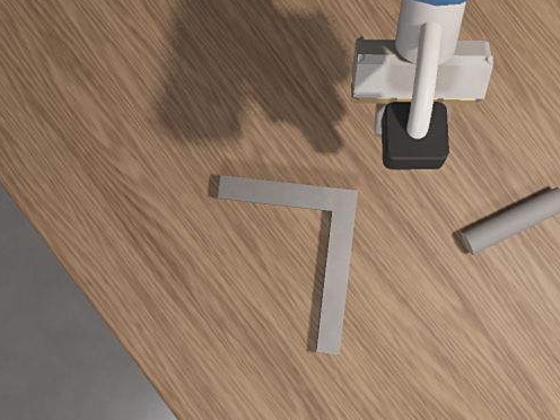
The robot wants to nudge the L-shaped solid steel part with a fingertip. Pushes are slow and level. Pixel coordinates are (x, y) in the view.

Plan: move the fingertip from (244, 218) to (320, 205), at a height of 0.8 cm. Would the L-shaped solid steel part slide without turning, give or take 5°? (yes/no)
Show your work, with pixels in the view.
In the view, it goes mostly right.
The center of mass is at (311, 239).
The push's line passes above the center of mass.
Pushing right, above the center of mass, turns it clockwise.
Answer: no
